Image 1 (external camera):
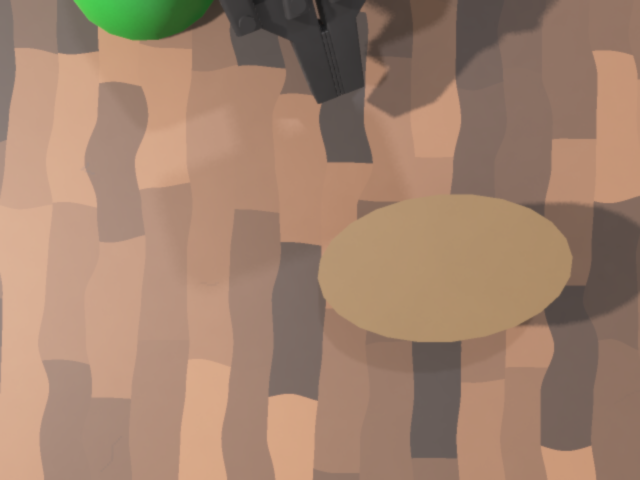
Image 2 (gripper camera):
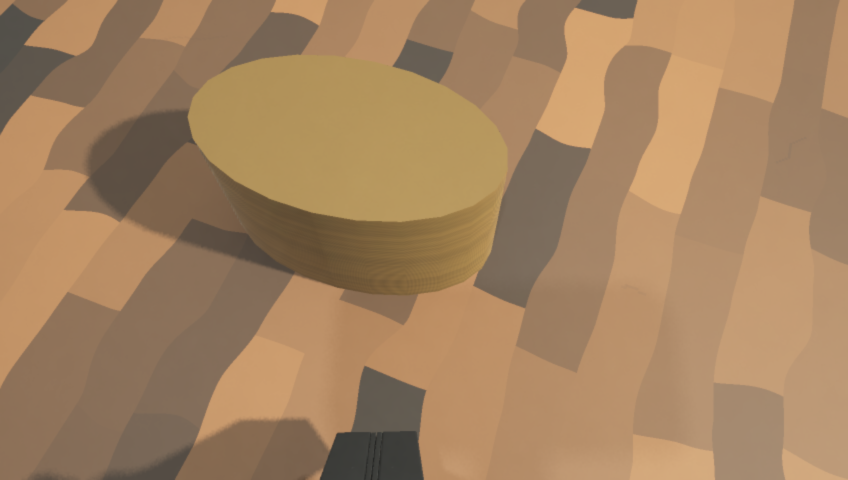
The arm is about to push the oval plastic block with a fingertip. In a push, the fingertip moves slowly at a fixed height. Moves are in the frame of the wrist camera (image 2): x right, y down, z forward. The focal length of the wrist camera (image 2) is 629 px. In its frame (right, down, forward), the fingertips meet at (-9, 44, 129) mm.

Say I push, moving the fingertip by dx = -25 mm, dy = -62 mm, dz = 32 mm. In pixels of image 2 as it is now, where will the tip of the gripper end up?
(287, 167)

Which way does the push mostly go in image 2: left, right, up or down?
up

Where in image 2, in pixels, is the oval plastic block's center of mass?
(354, 181)

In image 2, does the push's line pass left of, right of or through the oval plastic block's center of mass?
Left of it

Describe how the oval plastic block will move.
It slides, and turns clockwise by about 30° (seen from above).

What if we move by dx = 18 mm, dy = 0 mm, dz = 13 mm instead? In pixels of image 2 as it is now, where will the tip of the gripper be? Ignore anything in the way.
(460, 432)

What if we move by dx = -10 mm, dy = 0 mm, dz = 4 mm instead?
(330, 447)
